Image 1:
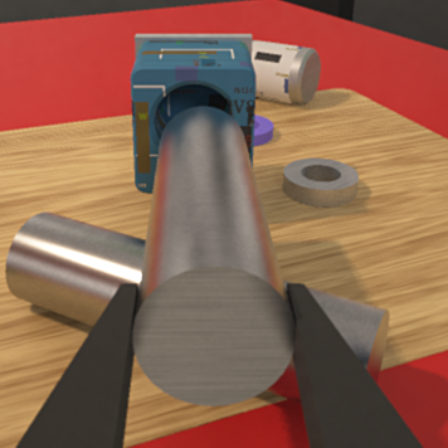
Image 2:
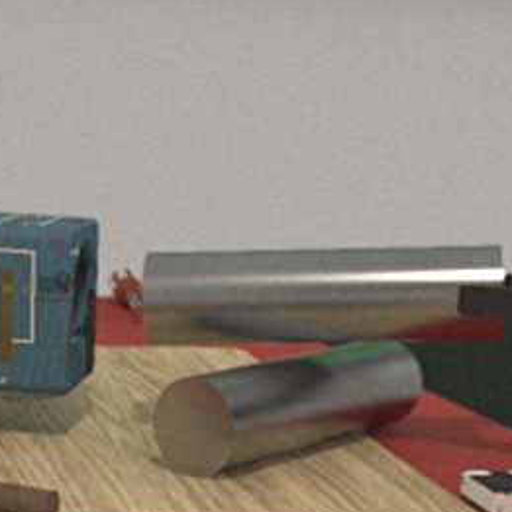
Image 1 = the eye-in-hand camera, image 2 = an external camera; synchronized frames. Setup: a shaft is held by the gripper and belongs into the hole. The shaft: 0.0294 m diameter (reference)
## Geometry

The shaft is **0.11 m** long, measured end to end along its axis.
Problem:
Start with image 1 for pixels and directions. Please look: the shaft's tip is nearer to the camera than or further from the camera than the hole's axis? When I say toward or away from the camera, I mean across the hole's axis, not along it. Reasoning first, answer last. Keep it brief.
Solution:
Image 1: tip at [202, 147], hole at [194, 124]
Image 2: tip at [149, 299], hole at [83, 293]
Let g be the gap along the axis, d the offset away from image 1's camera, and s the offset to the right in image 1
s ≈ 2.9 mm
In image 1 it looks 8.1 mm out along the axis: 0.36 g + 0.93 d - 0.02 s = 8.1
In image 2 it looks 20.7 mm out along the axis: 0.98 g + 0.03 d + 0.2 s = 20.7
Solving: g = 20.5 mm, d = 0.8 mm
Answer: further

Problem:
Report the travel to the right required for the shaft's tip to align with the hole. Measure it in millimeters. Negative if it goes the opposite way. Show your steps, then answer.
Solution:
Tip at [202, 147], hole at [194, 124]
Gap along the axis ≈ 20.5 mm
Pushed straight in, it lands at [202, 126]
Its miss has a component of 7.9 px to the right
Scale that way ≈ 2.69 px/mm
Offset = 7.9 / 2.69 = 2.9 mm
Answer: -2.9

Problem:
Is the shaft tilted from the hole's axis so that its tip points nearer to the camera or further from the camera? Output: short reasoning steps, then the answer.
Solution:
Tip at [202, 147]
50 mm back along its center line: [206, 206]
If it were straight, that would be at [204, 220]
The difference has a component of 14.1 px nearer to the camera
At about 3.26 px/mm, that's 14.1 / 3.26 = 4.3 mm
Its tail end leans asin(4.3 / 50) = 5° that way, so its tip points further from the camera
Answer: further

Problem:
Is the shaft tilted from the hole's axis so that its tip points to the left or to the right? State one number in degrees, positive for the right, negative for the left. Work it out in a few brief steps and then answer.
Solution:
Tip at [202, 147]
50 mm back along its center line: [206, 206]
If it were straight, that would be at [204, 220]
The difference has a component of 1.8 px to the right
At about 3.71 px/mm, that's 1.8 / 3.71 = 0.5 mm
Its tail end leans asin(0.5 / 50) = 1° that way, so its tip points to the left
Answer: -1
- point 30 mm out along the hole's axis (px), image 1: [193, 157]
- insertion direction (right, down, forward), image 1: [0.00, -0.40, 0.92]
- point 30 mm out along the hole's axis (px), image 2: [178, 300]
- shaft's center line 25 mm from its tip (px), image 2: [228, 297]
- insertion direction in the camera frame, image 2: [-0.99, -0.08, 0.07]
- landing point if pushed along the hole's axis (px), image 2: [85, 294]
